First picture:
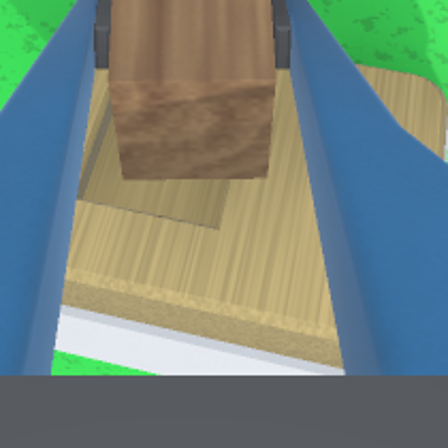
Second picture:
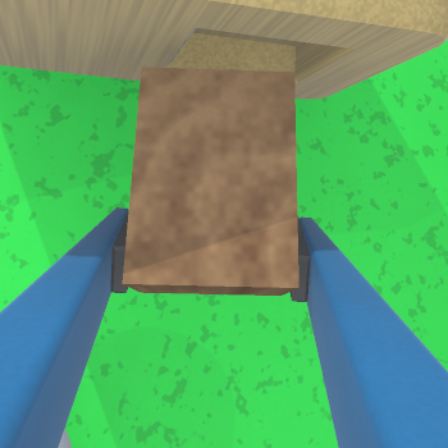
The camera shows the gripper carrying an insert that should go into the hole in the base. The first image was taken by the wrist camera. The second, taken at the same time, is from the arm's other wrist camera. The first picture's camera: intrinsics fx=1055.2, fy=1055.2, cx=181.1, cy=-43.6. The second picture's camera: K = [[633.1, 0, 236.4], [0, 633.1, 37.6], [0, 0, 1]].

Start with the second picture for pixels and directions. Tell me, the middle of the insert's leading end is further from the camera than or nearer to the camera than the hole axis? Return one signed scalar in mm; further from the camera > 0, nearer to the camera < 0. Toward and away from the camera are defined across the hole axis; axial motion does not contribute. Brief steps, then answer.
The second picture: leading end at [217, 95], hole at [253, 58]
The first picture: leading end at [194, 115], hole at [161, 150]
Let g be the gap along the axis, d the offset away from the second picture's camera, and s the offset to the right in the second picture
s ≈ -6.0 mm
In the second picture it looks 6.7 mm out along the axis: 0.97 g + 0.26 d + 0.01 s = 6.7
In the first picture it looks 5.9 mm out along the axis: 0.58 g + 0.82 d = 5.9
Solving: g = 6.2 mm, d = 2.8 mm
Answer: 2.8
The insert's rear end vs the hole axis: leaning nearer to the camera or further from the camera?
Nearer
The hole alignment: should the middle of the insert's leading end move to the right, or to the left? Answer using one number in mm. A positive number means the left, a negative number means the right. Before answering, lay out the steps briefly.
Leading end at [217, 95], hole at [253, 58]
Gap along the axis ≈ 6.2 mm
Pushed straight in, it lands at [219, 61]
Its miss has a component of 33.4 px to the left
Scale that way ≈ 5.61 px/mm
Offset = 33.4 / 5.61 = 6.0 mm
Answer: -6.0
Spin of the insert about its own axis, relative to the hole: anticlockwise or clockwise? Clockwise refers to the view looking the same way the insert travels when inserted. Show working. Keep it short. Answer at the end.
Across its leading end, its midline runs from [148, 92] to [286, 97]
Matched to the hole, that would run from [148, 87] to [282, 102]
So it's rolled about 13° anticlockwise
Answer: Anticlockwise
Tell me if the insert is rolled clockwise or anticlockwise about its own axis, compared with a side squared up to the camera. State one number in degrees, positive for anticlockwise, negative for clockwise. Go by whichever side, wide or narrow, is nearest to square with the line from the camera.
0
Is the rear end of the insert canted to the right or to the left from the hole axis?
Right
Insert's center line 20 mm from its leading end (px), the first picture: [192, 54]
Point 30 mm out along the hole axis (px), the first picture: [159, 39]
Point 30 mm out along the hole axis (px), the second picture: [244, 237]
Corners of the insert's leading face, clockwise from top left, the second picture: [141, 66], [294, 72], [279, 117], [153, 114]
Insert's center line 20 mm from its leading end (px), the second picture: [213, 210]
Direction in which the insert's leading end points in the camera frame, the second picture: [0.02, -0.91, 0.42]
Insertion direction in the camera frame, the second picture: [0.05, -0.96, 0.29]
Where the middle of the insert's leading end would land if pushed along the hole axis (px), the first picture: [194, 136]
